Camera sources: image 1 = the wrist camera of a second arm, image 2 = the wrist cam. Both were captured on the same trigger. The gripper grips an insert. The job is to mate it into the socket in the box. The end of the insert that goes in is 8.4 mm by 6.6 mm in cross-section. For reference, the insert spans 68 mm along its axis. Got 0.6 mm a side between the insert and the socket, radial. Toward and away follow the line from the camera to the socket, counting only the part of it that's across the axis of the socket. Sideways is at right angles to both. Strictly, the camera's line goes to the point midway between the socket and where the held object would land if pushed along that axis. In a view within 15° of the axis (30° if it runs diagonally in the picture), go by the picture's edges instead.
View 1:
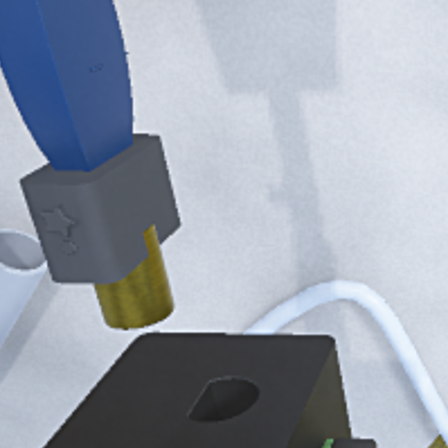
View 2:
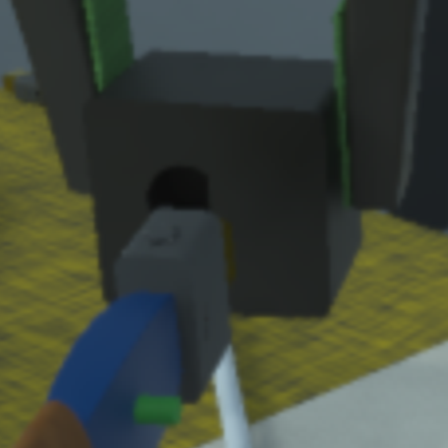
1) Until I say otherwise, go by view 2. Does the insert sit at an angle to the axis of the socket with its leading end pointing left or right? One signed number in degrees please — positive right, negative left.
1

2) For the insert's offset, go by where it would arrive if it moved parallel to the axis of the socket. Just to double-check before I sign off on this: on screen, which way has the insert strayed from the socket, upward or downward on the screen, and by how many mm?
Downward, 1 mm

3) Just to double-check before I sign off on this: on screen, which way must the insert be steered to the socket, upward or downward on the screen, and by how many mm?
Upward, 1 mm

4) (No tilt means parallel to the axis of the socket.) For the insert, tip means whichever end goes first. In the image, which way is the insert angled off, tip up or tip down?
Tip up

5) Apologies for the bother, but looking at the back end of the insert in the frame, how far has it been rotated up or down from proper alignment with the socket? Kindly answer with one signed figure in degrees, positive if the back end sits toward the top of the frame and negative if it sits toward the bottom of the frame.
-3°
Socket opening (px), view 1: (220, 398)
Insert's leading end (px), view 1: (139, 313)
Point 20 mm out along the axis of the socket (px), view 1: (184, 268)
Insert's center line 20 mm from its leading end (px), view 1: (96, 160)
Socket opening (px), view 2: (185, 201)
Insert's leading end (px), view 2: (214, 247)
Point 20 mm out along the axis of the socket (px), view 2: (132, 265)
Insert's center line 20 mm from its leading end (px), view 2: (160, 330)
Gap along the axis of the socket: 13 mm
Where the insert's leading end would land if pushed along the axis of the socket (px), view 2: (243, 206)
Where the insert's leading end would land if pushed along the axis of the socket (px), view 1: (166, 396)
